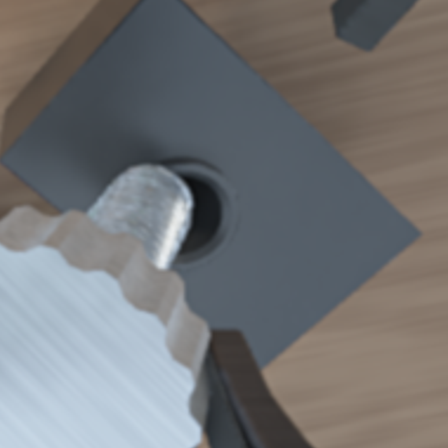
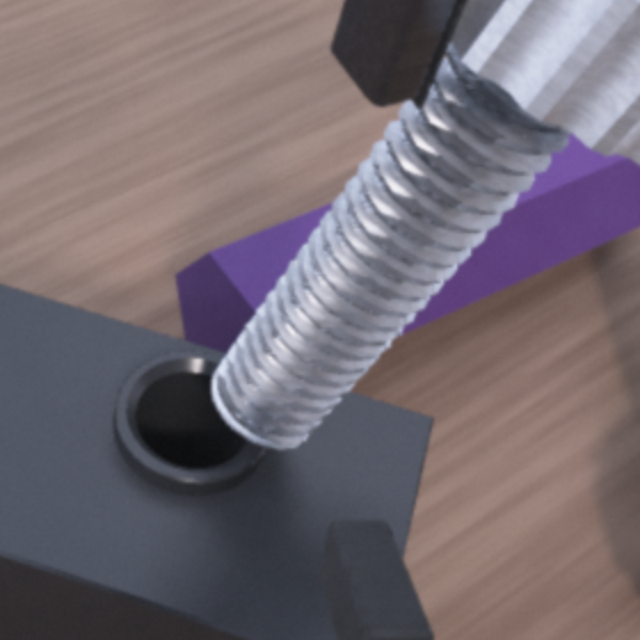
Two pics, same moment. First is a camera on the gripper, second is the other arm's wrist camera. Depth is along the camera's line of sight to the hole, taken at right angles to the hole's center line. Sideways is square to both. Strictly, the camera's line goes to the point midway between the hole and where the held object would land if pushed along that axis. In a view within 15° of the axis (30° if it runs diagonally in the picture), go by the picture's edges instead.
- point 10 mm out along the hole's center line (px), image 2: (203, 379)

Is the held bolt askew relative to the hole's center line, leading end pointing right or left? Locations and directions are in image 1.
right

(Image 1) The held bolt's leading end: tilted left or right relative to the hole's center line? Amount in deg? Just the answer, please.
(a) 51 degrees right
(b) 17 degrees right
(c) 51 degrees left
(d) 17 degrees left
b
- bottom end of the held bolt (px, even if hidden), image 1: (150, 205)
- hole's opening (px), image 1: (181, 219)
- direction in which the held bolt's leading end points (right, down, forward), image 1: [0.35, -0.38, 0.86]
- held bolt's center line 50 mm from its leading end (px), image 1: (91, 296)
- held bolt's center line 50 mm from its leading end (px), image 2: (442, 175)

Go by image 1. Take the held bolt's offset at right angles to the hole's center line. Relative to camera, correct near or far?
Far

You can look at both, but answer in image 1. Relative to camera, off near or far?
Near
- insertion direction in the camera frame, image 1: [0.02, -0.42, 0.91]

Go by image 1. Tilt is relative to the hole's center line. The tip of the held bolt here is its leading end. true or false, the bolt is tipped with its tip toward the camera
false
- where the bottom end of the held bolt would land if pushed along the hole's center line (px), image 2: (252, 425)
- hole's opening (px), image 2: (194, 413)
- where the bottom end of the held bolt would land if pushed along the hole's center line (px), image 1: (146, 196)
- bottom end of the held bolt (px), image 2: (259, 405)
